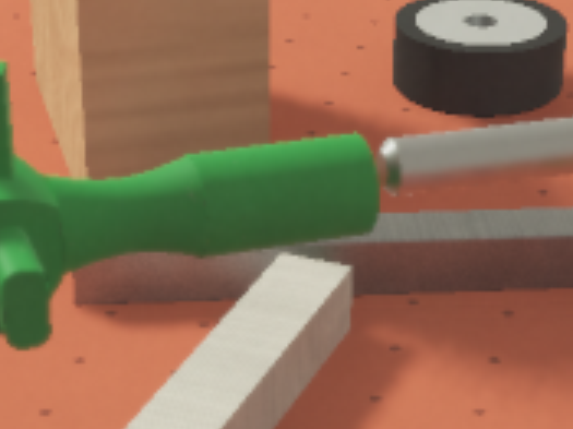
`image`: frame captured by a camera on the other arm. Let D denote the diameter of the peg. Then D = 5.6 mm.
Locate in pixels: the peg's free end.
[381, 168]
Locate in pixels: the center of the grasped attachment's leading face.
[363, 183]
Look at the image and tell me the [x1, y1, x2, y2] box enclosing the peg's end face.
[375, 150, 387, 186]
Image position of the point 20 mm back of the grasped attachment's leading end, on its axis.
[165, 210]
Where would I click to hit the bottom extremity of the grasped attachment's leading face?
[369, 234]
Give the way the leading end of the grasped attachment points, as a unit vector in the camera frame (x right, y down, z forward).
[0.95, -0.17, 0.26]
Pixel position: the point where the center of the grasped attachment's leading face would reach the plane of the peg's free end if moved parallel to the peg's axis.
[379, 181]
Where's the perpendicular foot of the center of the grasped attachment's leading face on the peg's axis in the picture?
[364, 170]
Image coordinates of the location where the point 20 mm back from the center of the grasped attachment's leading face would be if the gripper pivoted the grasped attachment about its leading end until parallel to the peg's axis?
[163, 207]
